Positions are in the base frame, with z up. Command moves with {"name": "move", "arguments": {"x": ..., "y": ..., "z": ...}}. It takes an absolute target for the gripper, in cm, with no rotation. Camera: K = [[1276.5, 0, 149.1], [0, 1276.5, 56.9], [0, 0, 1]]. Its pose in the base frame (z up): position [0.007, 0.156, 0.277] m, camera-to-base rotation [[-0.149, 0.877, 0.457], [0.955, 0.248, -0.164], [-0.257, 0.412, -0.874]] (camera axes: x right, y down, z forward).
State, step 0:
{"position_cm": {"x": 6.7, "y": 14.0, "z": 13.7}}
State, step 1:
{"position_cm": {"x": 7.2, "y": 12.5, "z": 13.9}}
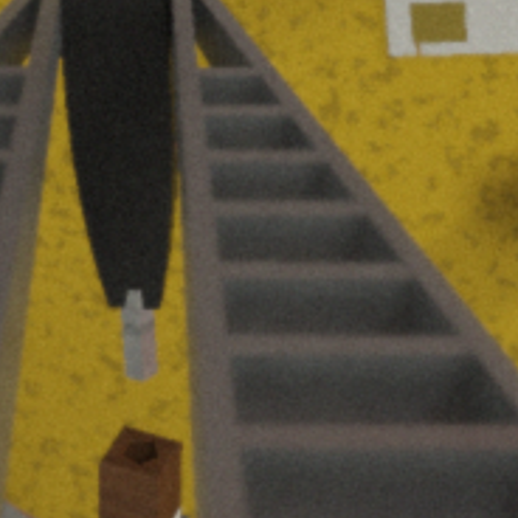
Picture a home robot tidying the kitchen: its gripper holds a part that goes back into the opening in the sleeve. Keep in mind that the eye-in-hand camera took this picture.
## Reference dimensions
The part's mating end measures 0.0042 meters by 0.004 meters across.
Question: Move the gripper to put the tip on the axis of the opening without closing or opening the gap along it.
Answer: {"name": "move", "arguments": {"x": 7.2, "y": 12.5, "z": 13.9}}

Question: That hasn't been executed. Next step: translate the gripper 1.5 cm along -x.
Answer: {"name": "move", "arguments": {"x": 5.7, "y": 12.5, "z": 13.9}}

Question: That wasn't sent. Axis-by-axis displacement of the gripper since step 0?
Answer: {"x": 0.5, "y": -1.5, "z": 0.2}

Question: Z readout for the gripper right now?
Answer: 13.9 cm
